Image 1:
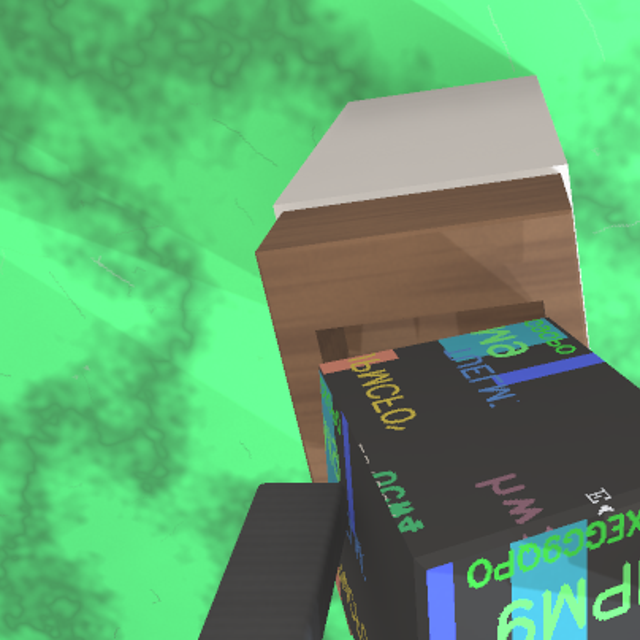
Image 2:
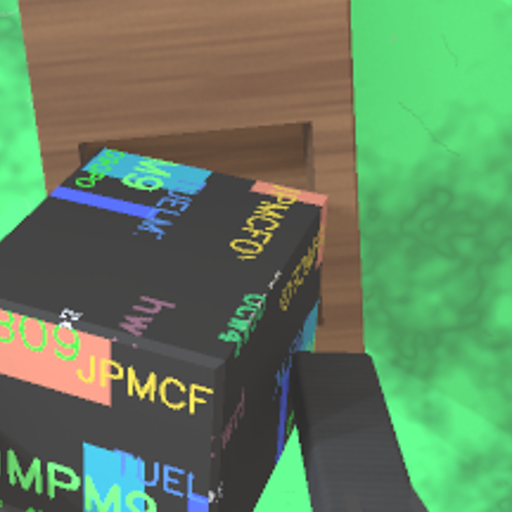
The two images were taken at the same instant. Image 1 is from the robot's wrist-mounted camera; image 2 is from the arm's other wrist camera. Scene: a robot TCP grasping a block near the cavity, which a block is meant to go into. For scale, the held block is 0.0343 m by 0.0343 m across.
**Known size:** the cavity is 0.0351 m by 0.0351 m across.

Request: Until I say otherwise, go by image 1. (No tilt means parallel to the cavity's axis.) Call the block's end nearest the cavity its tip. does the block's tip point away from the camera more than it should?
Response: yes
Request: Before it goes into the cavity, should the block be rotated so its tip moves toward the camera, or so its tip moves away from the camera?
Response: It should be rotated so its tip moves toward the camera.
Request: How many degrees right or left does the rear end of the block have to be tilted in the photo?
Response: 23° left.
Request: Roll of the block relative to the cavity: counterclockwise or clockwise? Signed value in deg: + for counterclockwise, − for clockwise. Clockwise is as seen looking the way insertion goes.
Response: -8
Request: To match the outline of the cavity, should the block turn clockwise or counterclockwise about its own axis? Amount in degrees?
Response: 8 degrees counterclockwise
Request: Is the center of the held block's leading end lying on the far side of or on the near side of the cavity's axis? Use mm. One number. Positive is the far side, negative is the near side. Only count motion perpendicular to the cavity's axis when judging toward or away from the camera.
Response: -1.0
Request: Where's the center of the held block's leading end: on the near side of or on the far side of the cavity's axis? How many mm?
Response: 1.0 mm to the near side
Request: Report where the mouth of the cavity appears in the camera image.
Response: [446, 414]
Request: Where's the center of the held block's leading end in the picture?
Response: [442, 445]
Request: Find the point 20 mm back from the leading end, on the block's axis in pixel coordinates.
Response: [498, 528]
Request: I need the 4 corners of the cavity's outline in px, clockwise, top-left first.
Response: [315, 330], [543, 300], [569, 492], [358, 518]
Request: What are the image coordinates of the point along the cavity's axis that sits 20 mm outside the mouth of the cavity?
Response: [440, 503]
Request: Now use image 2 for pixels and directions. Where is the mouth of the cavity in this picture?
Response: [204, 237]
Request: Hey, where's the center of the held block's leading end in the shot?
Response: [207, 270]
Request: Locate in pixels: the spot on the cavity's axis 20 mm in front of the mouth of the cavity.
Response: [209, 301]
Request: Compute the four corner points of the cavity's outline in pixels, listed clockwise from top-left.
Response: [77, 143], [312, 121], [323, 325], [104, 343]
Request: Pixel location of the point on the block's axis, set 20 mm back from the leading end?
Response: [153, 344]
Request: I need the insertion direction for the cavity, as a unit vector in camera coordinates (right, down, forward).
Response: [0.02, -0.37, 0.93]
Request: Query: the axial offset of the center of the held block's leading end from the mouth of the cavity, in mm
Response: 9.1
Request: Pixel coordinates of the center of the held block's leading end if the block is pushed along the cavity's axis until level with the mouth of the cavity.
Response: [205, 242]
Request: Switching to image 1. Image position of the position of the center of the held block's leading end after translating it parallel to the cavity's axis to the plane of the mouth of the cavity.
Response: [445, 409]
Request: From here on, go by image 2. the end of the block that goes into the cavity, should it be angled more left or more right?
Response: left
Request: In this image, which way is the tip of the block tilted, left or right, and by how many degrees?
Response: Right, 24 degrees
